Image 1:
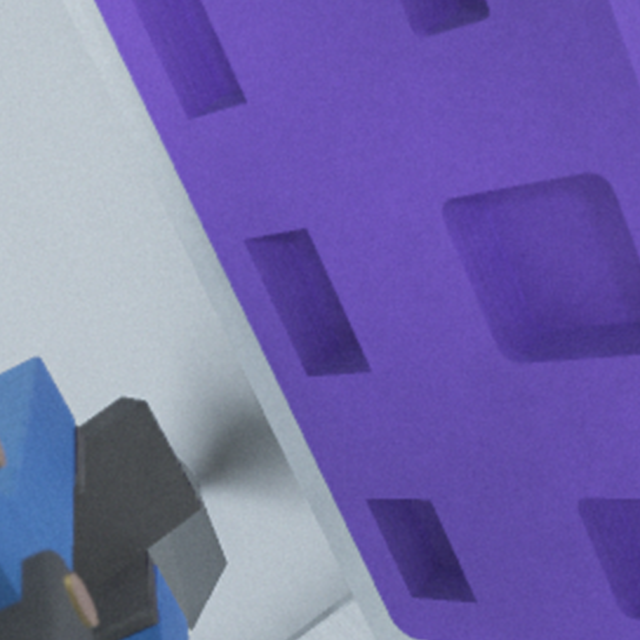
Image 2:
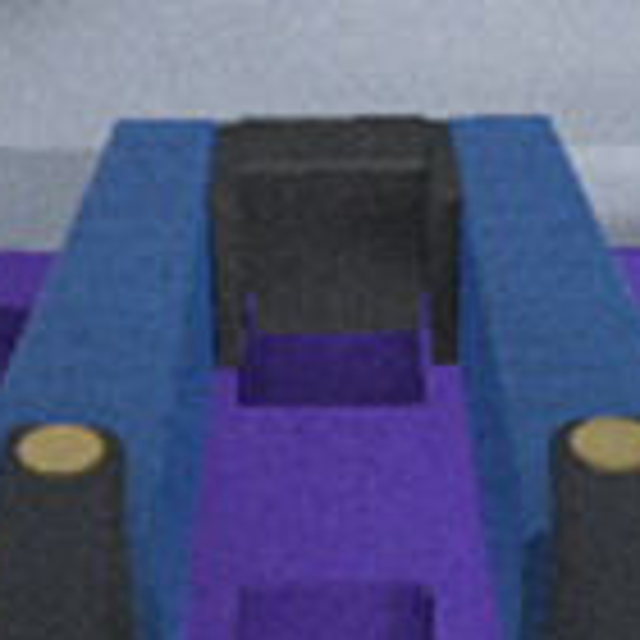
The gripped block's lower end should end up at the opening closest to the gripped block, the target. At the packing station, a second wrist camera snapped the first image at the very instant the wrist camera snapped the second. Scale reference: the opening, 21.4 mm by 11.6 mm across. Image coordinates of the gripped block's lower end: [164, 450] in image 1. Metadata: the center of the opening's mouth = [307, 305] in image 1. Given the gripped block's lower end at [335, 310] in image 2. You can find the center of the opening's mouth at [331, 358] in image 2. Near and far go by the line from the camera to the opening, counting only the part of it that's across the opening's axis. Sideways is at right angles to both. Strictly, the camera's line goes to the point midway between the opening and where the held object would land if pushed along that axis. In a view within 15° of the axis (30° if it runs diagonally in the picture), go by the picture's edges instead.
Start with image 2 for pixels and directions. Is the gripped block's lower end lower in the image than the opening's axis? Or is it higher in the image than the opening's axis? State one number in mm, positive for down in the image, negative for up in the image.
4.7
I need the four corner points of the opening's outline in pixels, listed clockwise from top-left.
[239, 311], [421, 310], [425, 405], [237, 406]
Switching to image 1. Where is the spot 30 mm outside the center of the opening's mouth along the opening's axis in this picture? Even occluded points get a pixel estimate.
[163, 430]
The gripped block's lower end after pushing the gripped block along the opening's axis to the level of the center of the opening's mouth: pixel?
[333, 301]
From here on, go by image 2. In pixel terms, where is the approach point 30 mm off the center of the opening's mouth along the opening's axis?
[333, 278]
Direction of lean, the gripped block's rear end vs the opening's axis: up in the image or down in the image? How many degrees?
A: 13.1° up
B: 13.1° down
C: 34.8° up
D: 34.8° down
A
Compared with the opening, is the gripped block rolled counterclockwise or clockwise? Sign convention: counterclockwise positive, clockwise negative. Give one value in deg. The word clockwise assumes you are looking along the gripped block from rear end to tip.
0.0
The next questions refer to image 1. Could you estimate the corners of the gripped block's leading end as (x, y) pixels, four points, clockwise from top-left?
[128, 397], [146, 400], [200, 502], [181, 496]
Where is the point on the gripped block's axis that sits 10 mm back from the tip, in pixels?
[99, 498]
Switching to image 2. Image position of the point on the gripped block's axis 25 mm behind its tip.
[333, 158]
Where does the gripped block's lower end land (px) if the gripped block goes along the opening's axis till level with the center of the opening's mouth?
[331, 397]
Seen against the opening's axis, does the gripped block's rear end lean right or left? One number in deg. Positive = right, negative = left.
-1.0
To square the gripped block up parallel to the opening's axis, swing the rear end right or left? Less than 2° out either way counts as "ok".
ok
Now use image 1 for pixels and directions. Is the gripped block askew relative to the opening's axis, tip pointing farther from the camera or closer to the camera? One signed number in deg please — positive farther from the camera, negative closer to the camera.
-12.3
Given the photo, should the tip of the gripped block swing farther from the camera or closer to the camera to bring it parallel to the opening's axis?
Farther
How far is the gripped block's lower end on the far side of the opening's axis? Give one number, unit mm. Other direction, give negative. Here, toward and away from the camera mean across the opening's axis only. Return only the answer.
-4.3
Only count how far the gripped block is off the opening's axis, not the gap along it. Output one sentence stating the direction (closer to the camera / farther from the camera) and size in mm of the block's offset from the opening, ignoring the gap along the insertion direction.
The block is 4.3 mm closer to the camera.
